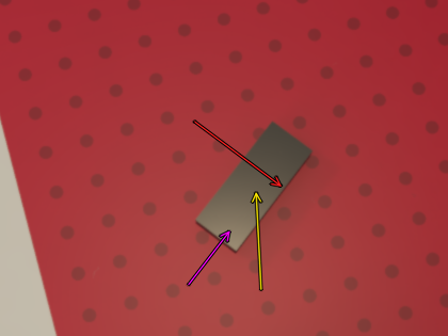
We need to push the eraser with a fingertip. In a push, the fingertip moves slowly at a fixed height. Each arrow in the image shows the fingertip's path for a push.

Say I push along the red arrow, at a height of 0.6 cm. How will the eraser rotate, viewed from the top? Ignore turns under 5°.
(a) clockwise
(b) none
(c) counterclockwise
a
